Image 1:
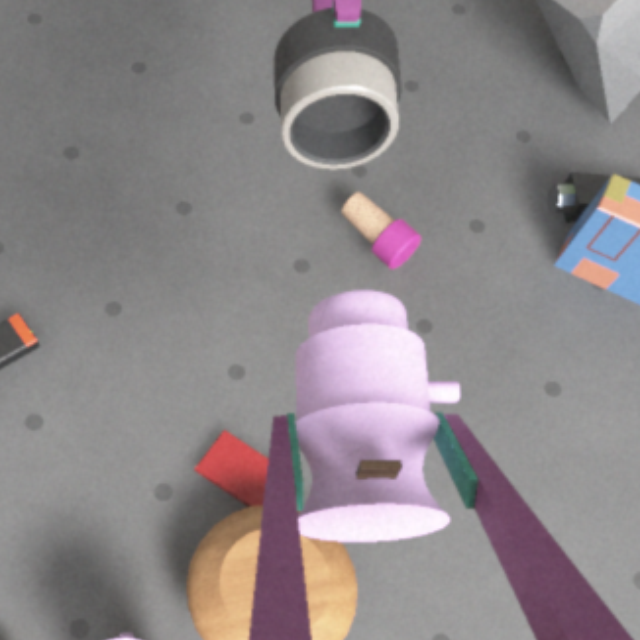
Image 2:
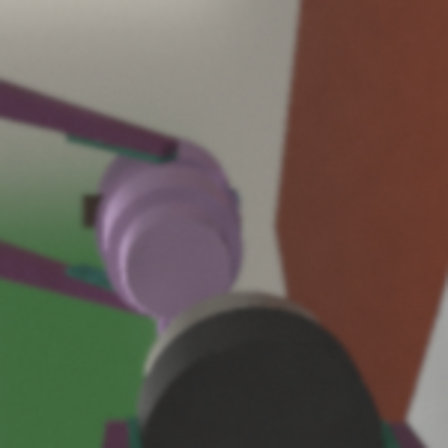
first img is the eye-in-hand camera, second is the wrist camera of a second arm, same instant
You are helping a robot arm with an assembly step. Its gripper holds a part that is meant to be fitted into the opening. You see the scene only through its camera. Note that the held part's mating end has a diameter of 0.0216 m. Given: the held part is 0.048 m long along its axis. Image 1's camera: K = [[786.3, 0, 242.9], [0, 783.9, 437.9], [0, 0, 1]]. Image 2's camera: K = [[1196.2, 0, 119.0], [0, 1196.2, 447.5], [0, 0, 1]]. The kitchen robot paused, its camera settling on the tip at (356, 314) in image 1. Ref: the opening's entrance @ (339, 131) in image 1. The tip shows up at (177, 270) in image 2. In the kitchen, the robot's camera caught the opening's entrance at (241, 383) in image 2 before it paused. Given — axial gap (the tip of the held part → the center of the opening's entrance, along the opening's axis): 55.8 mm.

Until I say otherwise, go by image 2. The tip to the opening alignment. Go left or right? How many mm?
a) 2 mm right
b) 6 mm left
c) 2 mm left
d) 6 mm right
d

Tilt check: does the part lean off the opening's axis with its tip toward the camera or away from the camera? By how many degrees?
0°
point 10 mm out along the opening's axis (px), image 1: (341, 163)
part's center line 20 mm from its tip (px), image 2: (171, 240)
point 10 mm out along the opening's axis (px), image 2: (234, 358)
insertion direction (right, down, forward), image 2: [0.02, 0.44, -0.90]
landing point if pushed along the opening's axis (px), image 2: (201, 385)
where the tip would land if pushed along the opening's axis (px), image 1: (343, 114)
